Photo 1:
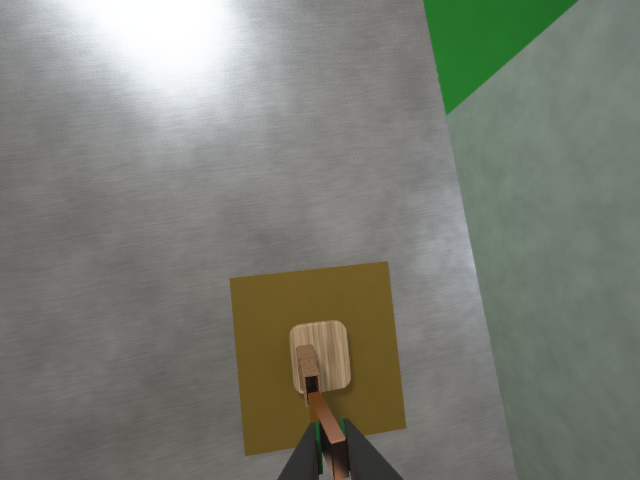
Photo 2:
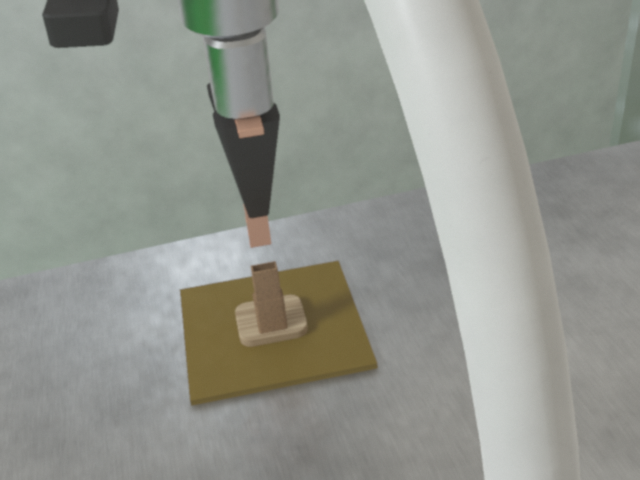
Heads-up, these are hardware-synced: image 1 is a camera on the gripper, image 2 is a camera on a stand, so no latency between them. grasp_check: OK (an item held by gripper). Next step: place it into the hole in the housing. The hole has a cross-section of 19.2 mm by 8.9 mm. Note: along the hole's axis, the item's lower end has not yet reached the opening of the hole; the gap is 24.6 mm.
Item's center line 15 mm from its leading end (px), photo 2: (258, 228)
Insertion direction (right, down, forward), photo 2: [0.07, 0.81, 0.58]
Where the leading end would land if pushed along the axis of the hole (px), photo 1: (311, 390)
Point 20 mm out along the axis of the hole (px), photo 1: (315, 403)
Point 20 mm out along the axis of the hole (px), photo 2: (261, 248)
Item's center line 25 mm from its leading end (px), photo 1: (324, 426)
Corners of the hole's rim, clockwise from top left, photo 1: (305, 377), (317, 375), (320, 402), (307, 404)
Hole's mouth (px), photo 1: (312, 390)
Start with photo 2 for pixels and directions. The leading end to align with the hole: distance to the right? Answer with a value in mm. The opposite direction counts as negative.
0.1
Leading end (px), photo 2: (260, 244)
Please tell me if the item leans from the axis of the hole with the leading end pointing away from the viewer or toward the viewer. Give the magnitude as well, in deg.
6 degrees toward
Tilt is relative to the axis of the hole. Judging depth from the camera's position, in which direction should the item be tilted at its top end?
Toward the camera's position
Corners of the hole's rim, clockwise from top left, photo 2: (252, 265), (274, 262), (275, 268), (253, 272)
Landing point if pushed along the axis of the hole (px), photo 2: (263, 267)
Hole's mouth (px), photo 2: (264, 266)
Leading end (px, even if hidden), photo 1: (314, 406)
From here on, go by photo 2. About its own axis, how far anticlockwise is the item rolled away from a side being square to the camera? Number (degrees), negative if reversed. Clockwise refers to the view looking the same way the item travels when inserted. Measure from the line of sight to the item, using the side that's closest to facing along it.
3
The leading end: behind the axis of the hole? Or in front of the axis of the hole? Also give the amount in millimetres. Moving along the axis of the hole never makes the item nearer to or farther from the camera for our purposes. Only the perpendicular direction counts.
0.8 mm in front
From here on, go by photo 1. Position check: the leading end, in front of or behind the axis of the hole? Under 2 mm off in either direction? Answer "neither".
neither
